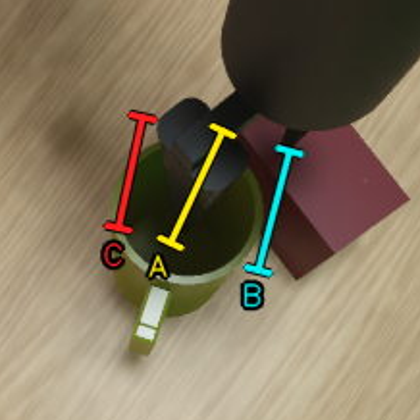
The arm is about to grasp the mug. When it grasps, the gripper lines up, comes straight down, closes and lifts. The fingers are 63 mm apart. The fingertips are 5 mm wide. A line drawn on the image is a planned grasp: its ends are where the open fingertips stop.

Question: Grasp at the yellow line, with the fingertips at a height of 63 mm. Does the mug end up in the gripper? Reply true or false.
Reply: true
